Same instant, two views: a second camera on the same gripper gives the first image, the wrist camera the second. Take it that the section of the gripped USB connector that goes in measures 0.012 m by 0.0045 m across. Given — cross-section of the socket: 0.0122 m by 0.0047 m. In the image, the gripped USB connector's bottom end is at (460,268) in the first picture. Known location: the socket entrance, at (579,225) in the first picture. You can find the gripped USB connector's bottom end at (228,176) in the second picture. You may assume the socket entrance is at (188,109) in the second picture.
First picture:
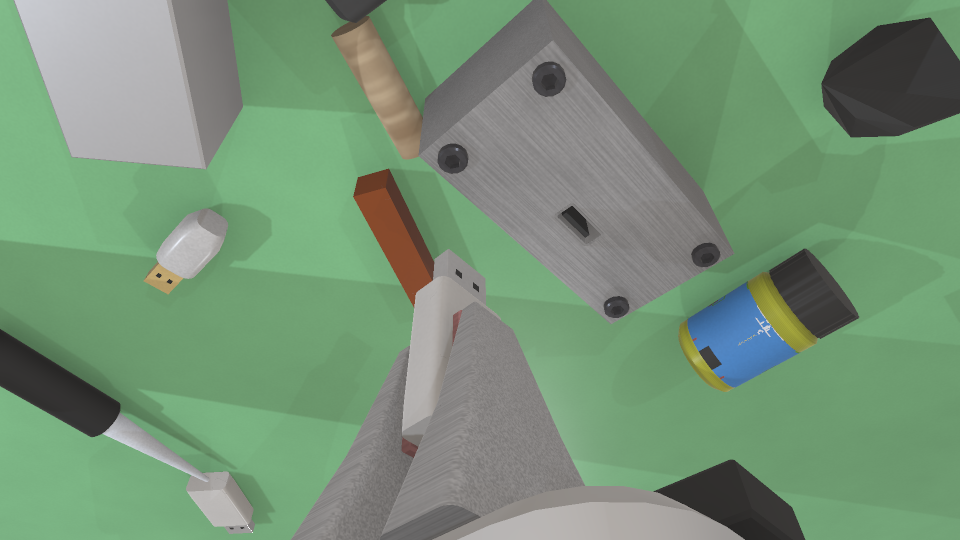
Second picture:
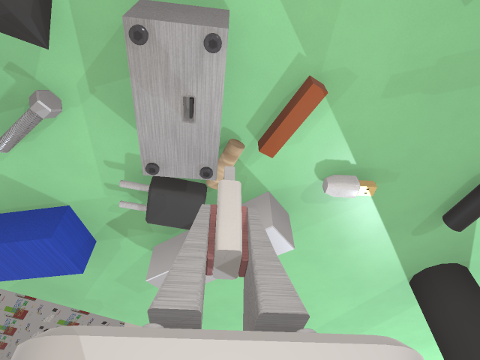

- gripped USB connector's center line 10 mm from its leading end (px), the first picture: (459,299)
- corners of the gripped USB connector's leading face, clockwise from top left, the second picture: (224,165), (235,166), (232,186), (222,185)
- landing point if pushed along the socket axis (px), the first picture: (461,219)
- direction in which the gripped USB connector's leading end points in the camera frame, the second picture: [-0.01, -0.67, 0.74]
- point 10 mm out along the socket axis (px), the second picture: (185,121)

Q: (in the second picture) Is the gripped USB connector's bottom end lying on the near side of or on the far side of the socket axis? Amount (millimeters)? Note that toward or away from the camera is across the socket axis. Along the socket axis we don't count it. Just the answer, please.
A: 20 mm to the far side

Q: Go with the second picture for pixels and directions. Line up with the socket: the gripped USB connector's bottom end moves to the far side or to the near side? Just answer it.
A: near side
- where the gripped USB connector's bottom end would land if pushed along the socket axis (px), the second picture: (229,152)
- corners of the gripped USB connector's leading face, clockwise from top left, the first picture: (434,258), (448,247), (486,278), (471,288)
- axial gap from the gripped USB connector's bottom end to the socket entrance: 18 mm
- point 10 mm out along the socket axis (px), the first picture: (584,251)
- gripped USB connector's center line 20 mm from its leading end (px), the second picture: (228,209)
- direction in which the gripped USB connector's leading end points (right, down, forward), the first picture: [0.00, -0.66, 0.75]

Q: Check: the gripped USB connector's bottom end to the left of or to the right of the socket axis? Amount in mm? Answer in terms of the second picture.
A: 21 mm right

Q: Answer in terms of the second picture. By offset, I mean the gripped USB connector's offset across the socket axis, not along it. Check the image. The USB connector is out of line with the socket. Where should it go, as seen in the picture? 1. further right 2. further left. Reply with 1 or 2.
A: 2

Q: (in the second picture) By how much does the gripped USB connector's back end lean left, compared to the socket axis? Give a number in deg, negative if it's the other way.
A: 0

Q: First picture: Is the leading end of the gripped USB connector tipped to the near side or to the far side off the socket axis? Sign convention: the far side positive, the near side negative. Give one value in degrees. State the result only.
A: 1
